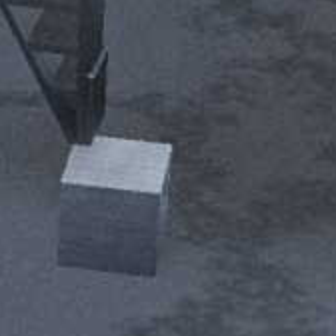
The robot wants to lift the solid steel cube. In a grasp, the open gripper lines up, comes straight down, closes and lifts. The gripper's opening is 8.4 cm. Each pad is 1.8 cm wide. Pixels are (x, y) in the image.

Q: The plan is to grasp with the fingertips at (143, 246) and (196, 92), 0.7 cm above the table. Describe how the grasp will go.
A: A finger hits the solid steel cube on the way in.
